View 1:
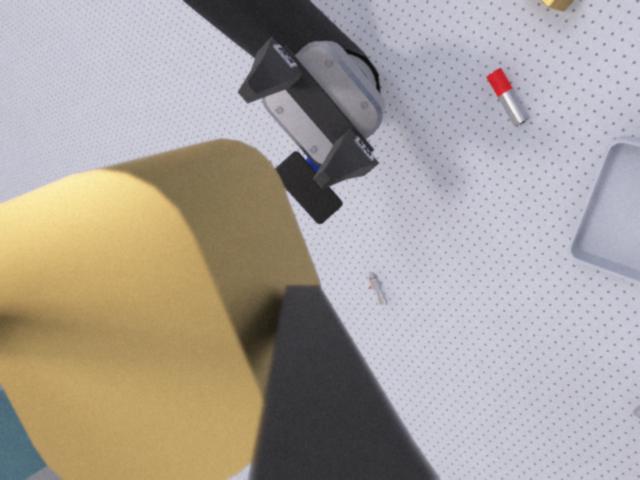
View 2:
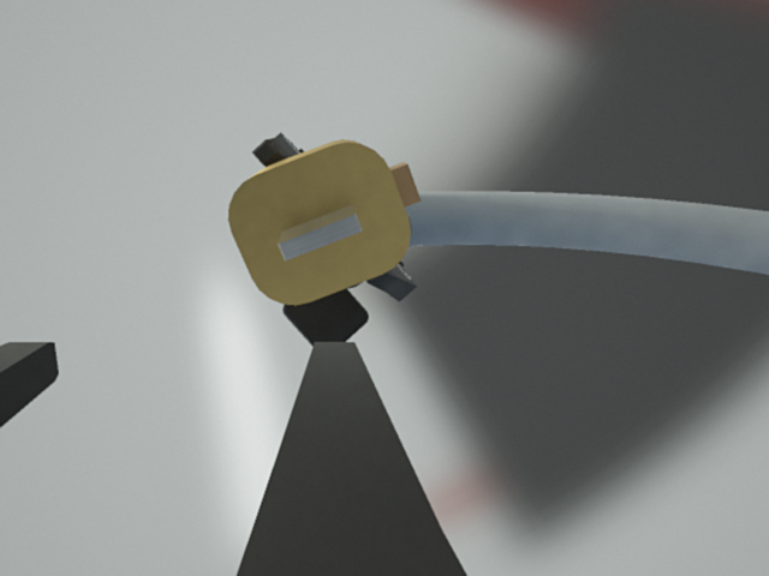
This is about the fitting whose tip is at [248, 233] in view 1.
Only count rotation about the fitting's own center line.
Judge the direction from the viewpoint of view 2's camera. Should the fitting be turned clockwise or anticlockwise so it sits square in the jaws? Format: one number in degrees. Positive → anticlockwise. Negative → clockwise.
21
